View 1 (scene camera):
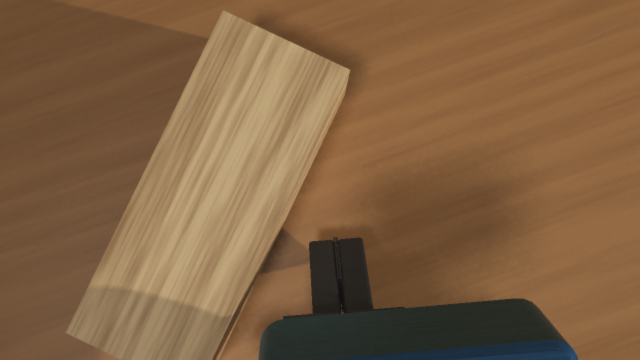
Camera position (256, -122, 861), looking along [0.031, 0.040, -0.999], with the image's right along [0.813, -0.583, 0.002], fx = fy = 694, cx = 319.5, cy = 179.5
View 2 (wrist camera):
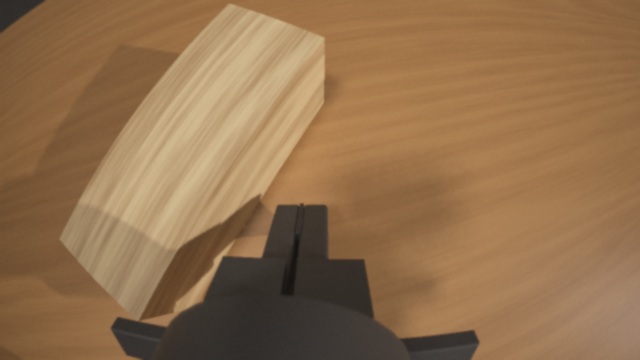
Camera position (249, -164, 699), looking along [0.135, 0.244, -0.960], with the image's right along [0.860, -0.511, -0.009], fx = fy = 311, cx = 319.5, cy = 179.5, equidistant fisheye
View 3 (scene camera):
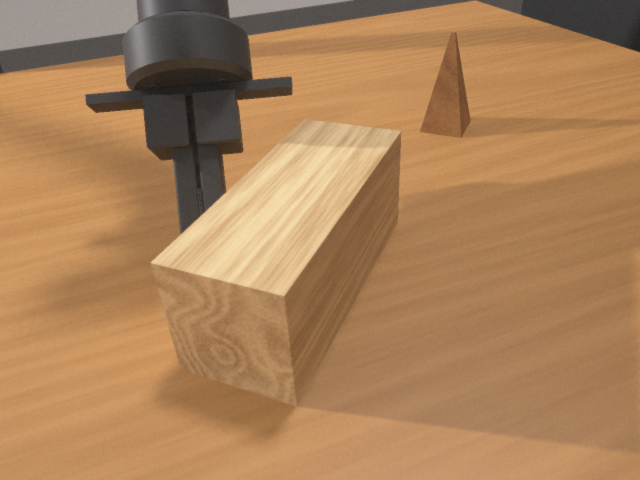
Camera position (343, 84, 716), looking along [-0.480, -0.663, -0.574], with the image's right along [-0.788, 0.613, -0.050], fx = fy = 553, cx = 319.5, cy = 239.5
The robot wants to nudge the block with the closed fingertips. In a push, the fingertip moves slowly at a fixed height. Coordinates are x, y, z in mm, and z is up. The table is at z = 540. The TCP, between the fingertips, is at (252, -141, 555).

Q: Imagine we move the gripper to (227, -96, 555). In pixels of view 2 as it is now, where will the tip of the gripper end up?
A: (216, 170)

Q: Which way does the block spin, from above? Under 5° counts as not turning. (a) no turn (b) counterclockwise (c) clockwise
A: a

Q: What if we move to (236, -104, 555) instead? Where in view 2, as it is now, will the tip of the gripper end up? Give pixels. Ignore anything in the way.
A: (238, 175)
